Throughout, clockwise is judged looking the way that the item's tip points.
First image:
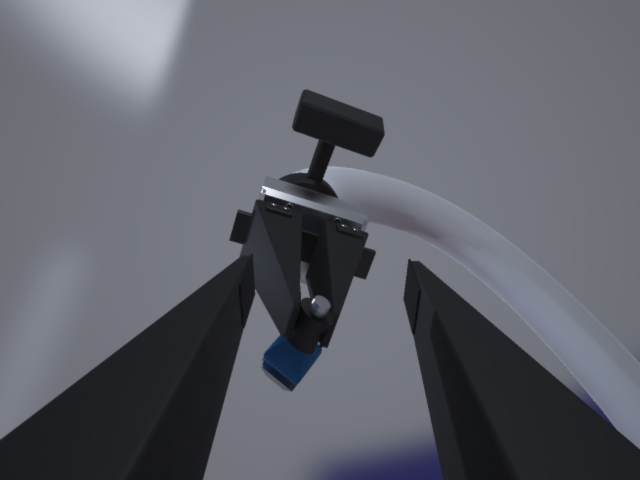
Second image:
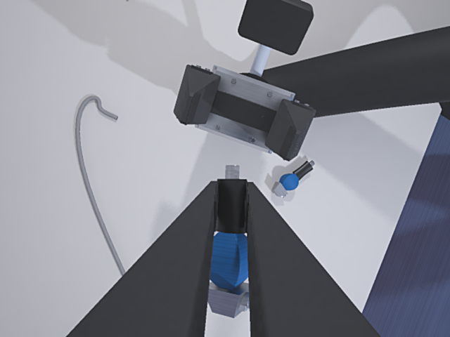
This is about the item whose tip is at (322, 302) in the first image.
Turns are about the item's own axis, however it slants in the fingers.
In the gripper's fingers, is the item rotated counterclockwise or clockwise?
counterclockwise

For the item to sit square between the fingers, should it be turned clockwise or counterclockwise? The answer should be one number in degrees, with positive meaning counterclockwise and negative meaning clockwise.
-27
